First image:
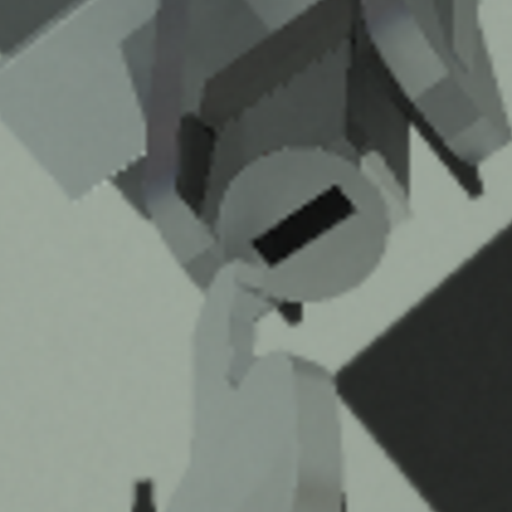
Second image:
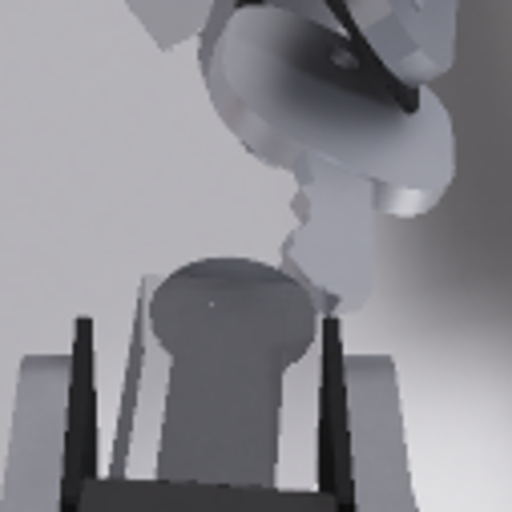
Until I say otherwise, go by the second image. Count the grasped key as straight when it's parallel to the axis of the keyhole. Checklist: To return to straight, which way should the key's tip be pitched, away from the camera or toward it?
The tip should be pitched 8° away from the camera.
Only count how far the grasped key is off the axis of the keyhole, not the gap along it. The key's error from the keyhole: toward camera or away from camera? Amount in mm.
Toward camera, 1 mm.
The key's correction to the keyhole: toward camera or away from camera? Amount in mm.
Away from camera, 1 mm.
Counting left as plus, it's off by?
-8 mm
